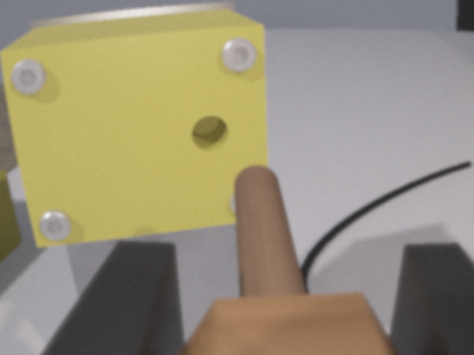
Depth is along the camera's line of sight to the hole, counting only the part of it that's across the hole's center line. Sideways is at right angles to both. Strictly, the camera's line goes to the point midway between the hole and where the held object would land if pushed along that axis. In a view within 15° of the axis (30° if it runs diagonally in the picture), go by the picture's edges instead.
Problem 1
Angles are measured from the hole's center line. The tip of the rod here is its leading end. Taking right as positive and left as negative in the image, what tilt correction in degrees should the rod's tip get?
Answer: -9°
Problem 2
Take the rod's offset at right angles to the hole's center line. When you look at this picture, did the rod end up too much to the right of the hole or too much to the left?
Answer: right
